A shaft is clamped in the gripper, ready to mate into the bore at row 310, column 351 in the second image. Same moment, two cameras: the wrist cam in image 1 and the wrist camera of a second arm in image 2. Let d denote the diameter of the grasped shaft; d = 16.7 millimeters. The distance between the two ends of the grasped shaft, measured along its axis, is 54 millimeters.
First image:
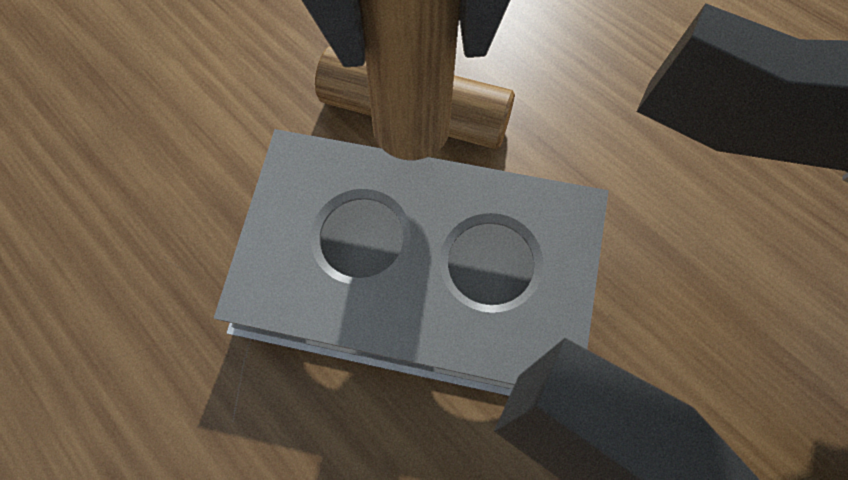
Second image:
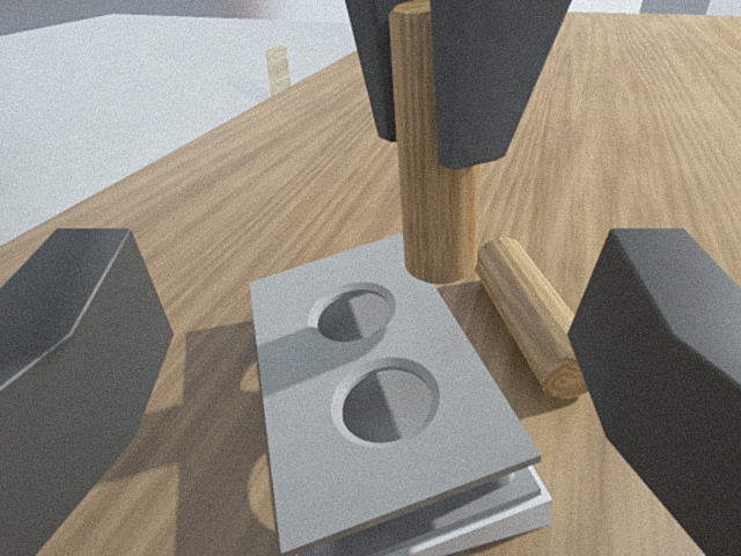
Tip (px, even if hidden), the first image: (411,130)
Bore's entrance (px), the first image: (360,235)
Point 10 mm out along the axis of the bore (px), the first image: (354,220)
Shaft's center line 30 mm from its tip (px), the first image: (410,31)
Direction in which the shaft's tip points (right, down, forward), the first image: [0.00, 0.40, 0.91]
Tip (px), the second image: (440,264)
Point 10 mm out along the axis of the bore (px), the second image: (342,280)
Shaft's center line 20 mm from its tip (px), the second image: (439,187)
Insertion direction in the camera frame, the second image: [0.20, 0.77, 0.60]
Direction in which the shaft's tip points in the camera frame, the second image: [0.09, 0.79, 0.60]
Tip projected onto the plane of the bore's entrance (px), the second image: (445,299)
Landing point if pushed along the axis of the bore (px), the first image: (413,152)
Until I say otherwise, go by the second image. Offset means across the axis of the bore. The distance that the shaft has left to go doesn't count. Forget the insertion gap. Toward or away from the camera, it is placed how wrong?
Too much toward the camera
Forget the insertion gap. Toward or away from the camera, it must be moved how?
Away from the camera
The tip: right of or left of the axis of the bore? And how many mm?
Right, 24 mm
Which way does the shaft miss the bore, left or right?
right
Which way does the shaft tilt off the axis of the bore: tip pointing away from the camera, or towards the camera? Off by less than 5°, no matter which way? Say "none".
none
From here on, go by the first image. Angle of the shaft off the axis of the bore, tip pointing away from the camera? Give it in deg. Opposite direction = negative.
-5.4
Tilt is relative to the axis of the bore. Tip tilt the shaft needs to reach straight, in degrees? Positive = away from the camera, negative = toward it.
+5.4°
